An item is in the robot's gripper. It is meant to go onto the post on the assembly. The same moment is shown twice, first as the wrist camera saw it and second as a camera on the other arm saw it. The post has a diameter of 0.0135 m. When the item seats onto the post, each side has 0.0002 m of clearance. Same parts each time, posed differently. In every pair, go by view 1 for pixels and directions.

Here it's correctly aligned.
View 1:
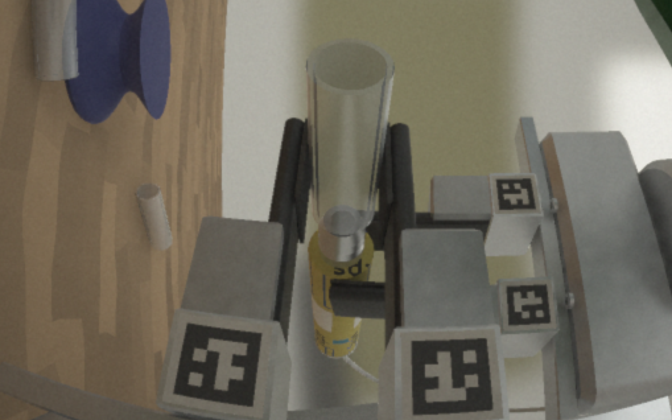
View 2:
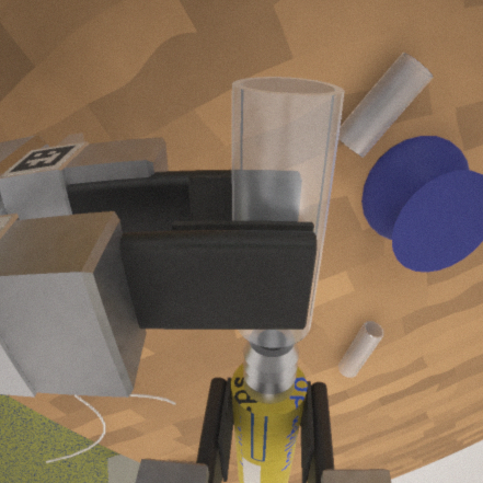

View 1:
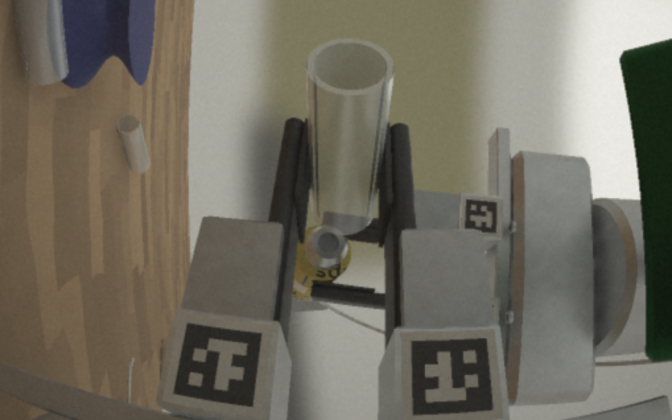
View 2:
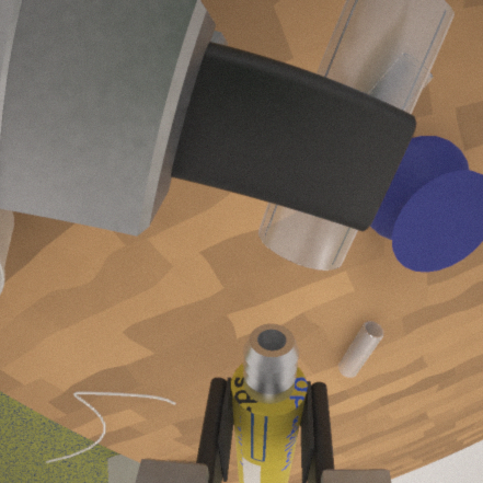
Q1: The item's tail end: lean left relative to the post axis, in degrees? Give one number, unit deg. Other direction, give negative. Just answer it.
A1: 7
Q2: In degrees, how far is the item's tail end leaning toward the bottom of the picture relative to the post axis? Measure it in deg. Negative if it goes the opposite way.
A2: -17
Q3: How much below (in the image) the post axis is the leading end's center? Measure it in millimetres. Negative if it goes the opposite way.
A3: -4.1
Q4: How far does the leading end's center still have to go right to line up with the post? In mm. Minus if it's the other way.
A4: -0.7
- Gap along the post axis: 25.9 mm

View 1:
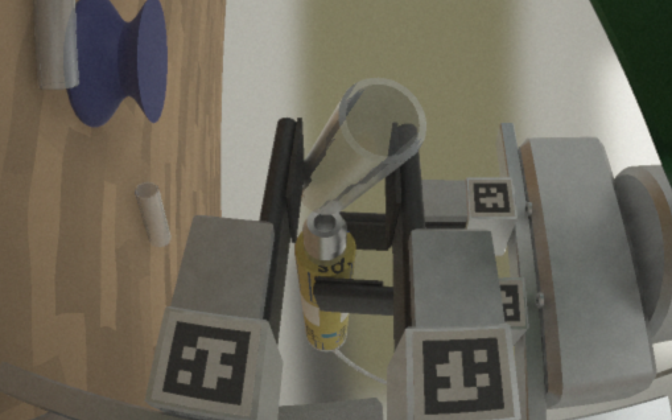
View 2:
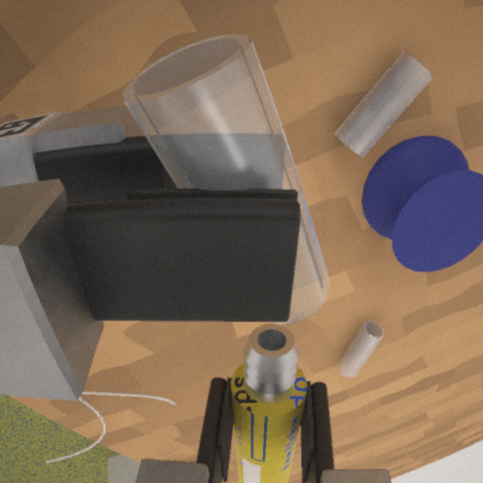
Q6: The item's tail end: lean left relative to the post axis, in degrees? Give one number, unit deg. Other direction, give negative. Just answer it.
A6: -12
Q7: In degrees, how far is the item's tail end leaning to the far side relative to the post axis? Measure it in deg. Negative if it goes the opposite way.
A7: -21
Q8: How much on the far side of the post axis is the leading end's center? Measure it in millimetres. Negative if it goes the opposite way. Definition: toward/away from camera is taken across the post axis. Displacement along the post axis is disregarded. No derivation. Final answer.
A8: 2.9
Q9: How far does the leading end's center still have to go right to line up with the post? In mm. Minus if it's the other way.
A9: -0.2
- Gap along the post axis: 15.2 mm
